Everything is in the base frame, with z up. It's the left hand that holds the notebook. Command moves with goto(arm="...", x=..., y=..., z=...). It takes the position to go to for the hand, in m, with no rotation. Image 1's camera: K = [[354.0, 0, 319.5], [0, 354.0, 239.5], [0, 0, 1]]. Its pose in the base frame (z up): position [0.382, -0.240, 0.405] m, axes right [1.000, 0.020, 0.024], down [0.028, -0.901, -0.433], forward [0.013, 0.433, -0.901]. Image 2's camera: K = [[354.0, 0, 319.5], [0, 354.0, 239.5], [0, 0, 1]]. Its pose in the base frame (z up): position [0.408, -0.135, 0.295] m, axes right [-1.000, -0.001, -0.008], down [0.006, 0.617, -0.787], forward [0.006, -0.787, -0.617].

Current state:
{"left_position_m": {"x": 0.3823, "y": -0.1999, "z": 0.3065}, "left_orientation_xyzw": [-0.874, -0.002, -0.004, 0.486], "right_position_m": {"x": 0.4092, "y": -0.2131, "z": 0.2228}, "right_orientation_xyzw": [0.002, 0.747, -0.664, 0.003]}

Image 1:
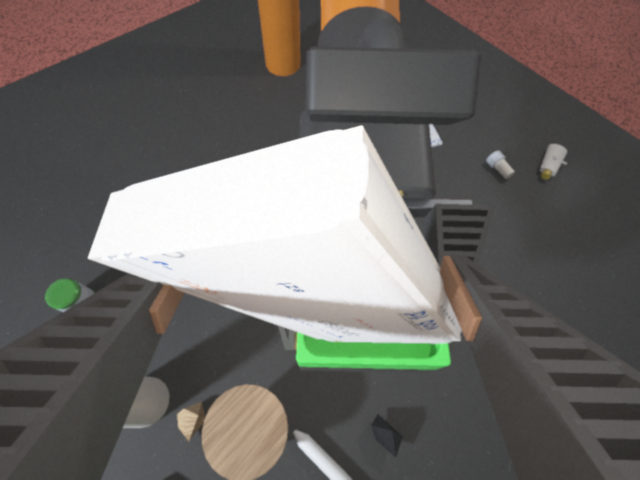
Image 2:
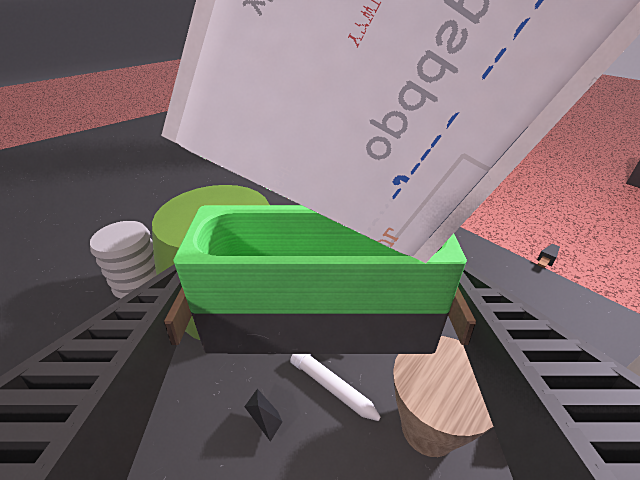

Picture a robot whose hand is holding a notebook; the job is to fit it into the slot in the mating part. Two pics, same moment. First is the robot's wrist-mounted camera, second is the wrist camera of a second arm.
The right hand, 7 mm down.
goto(arm="right", x=0.4092, y=-0.2131, z=0.2158)
